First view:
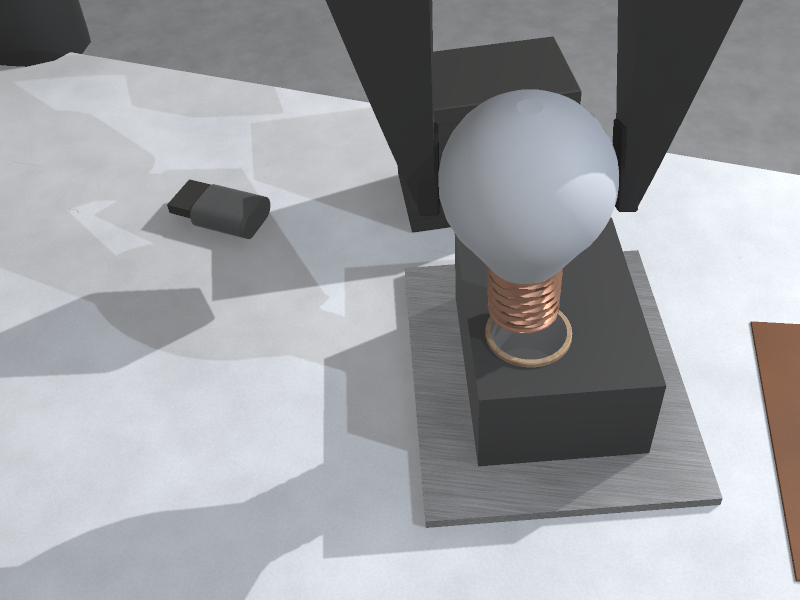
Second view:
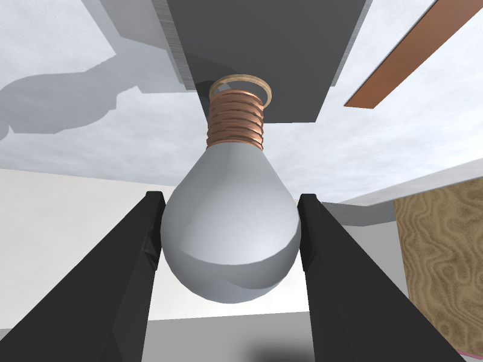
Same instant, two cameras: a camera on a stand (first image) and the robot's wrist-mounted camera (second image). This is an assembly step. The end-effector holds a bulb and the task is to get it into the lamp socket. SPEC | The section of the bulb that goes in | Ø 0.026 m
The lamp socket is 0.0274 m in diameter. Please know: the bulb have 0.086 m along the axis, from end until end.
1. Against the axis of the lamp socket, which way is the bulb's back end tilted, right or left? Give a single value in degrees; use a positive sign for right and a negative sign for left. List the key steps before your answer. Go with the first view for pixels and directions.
Leading end at [523, 308]
50 mm back along its center line: [526, 202]
If it were straight, that would be at [530, 202]
The difference has a component of 3.4 px left
At about 3.16 px/mm, that's 3.4 / 3.16 = 1.1 mm
Its back end leans asin(1.1 / 50) = 1° that way, so its leading end points right
Final answer: -1

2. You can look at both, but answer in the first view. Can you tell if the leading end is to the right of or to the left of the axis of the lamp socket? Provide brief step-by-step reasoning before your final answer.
Leading end at [523, 308], lamp socket at [528, 330]
Gap along the axis ≈ 6.4 mm
Pushed straight in, it lands at [522, 320]
Its miss has a component of 6.8 px left
Scale that way ≈ 2.79 px/mm
Offset = 6.8 / 2.79 = 2.4 mm
Final answer: Left

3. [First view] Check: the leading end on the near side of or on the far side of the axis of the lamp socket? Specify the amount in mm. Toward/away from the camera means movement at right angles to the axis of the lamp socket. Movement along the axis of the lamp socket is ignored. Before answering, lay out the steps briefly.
The first view: leading end at [523, 308], lamp socket at [528, 330]
The second view: leading end at [236, 104], lamp socket at [240, 98]
Let g be the gap along the axis, d the offset away from the first view's camera, and s the offset to the right in the first view
s ≈ -2.4 mm
In the first view it looks 7.6 mm out along the axis: 0.66 g + 0.75 d = 7.6
In the second view it looks 2.6 mm out along the axis: 0.82 g - 0.56 d + 0.08 s = 2.6
Solving: g = 6.4 mm, d = 4.5 mm
Final answer: 4.5 mm to the far side

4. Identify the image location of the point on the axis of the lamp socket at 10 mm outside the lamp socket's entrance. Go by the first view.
[530, 311]

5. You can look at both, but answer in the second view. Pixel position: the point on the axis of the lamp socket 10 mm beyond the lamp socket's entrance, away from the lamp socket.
[240, 116]

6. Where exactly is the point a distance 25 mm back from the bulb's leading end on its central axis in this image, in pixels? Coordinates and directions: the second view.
[234, 153]

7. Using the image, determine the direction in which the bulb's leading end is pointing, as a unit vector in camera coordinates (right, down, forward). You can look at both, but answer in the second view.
[0.03, -0.95, 0.30]

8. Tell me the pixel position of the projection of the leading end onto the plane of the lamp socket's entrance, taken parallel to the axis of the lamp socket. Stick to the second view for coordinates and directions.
[236, 92]

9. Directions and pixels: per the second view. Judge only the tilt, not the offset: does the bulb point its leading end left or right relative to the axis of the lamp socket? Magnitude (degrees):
1° right
